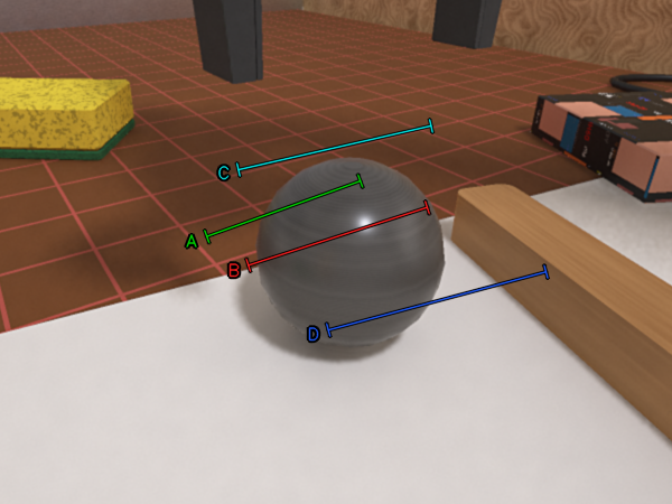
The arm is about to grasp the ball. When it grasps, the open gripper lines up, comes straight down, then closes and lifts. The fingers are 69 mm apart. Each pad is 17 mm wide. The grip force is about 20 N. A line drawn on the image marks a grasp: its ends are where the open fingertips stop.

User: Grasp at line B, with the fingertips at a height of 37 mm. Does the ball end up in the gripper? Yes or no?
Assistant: Yes
